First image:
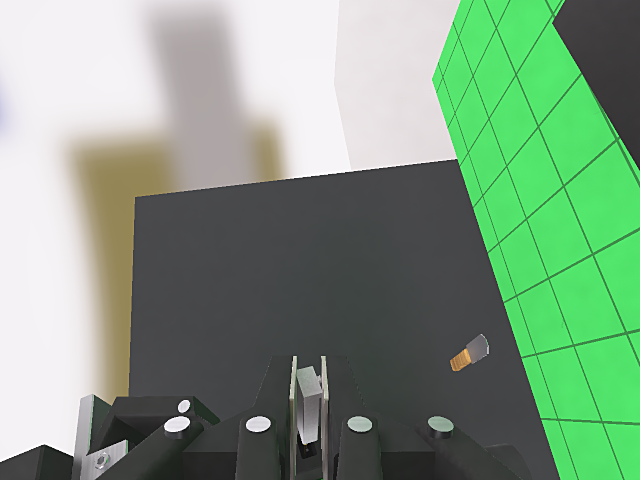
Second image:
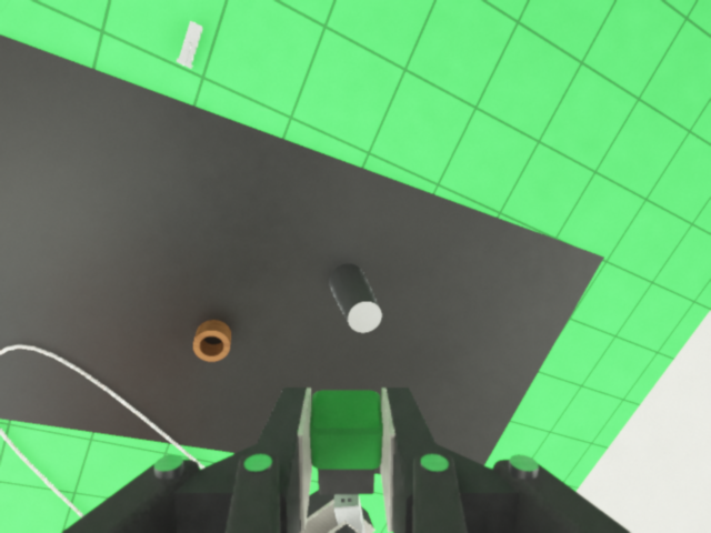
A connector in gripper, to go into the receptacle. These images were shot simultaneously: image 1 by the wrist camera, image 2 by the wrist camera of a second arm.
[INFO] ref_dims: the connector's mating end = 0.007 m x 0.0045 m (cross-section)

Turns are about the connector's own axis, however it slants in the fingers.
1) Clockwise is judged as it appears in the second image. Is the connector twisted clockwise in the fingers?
Yes
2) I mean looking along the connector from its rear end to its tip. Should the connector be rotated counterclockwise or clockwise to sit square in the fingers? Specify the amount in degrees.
Clockwise, 17°
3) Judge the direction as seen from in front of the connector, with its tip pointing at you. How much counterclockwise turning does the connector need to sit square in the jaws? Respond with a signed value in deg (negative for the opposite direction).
+17
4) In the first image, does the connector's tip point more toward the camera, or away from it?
Away
